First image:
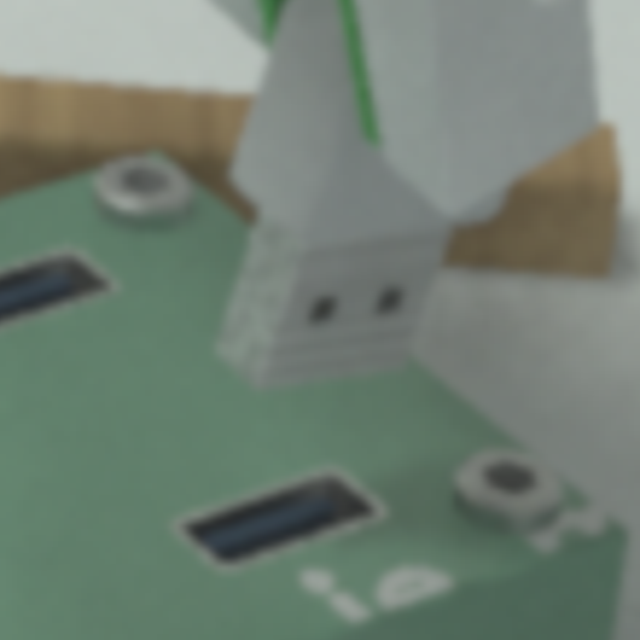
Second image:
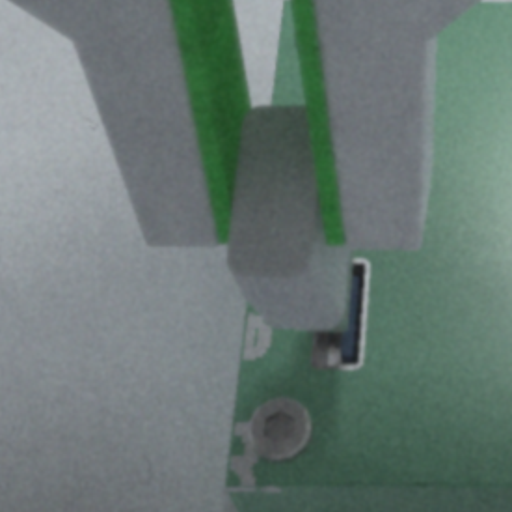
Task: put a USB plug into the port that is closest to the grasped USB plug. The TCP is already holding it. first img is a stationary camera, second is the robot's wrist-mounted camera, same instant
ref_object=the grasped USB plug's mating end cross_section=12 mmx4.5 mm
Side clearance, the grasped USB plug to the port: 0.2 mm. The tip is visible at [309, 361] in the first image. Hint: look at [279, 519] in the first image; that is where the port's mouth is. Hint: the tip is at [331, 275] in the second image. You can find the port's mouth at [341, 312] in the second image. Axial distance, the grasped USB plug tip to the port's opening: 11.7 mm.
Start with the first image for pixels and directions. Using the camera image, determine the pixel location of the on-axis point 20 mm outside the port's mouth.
[313, 251]
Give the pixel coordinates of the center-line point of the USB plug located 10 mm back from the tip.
[354, 225]
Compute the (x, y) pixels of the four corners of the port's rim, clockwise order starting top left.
[176, 526], [333, 471], [382, 513], [224, 568]
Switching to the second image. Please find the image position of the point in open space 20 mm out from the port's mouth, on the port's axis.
[324, 234]
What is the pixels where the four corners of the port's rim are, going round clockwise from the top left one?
[323, 262], [366, 262], [358, 365], [314, 365]
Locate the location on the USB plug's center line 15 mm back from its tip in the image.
[305, 235]
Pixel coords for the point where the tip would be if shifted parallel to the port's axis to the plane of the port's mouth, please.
[340, 319]
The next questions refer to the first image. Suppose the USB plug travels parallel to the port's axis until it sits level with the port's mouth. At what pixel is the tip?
[289, 516]
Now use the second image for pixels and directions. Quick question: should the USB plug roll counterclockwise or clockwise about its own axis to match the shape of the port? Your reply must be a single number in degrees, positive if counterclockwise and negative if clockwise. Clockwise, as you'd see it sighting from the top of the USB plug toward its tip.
1.5
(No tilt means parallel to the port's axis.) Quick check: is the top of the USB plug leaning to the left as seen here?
Yes.
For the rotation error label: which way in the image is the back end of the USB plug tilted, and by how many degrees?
Left, 6.1°
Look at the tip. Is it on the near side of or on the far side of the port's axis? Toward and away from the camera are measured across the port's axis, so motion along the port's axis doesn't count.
Near side
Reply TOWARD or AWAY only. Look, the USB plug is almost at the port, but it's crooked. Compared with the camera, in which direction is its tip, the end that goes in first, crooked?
AWAY
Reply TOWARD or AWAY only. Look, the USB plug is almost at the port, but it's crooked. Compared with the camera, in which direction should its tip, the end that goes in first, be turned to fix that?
TOWARD
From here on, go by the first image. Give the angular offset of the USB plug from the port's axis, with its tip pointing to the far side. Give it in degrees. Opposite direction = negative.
-3.7
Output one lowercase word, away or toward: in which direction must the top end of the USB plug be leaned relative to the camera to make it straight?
toward
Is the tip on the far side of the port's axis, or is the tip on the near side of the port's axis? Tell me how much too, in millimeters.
0.5 mm to the far side
